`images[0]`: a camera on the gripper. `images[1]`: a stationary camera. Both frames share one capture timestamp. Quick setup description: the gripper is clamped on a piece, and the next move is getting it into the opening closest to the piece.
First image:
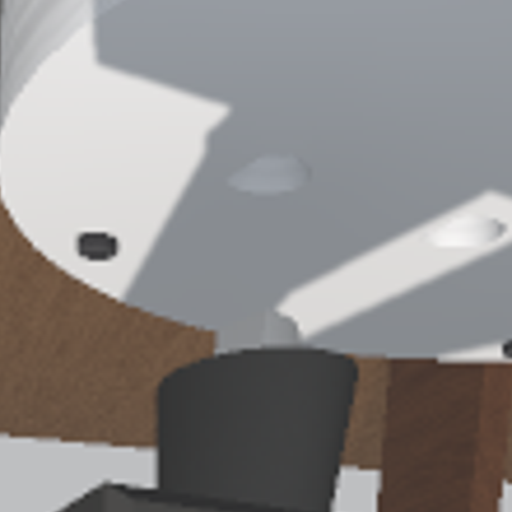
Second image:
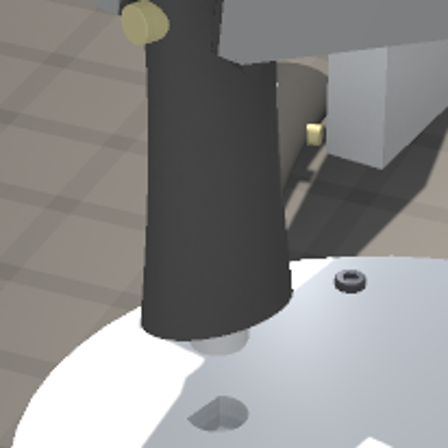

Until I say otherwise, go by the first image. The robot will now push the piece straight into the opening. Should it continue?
Not yet. Tilt the piece's back end 5° further from the camera, pivoting on its tip. Roll it 10° anticlockwise, as seen from its back end. Move the piece 1.6 mm nearer to the camera. Then push it straight in.
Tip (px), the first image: (259, 325)
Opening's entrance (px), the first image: (266, 174)
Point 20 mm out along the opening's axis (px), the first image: (250, 395)
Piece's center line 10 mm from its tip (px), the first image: (248, 429)
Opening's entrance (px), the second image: (217, 413)
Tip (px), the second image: (218, 342)
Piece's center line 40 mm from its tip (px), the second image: (212, 66)
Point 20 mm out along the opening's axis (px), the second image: (217, 292)
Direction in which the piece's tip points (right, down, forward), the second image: [-0.02, 0.85, 0.53]
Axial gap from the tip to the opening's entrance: 13.1 mm
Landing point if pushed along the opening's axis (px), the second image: (218, 420)
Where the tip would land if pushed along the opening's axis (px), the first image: (269, 181)
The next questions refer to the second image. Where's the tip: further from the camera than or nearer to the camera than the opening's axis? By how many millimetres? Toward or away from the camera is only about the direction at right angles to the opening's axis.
Nearer, 1.7 mm
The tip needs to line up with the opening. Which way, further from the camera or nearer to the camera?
Further
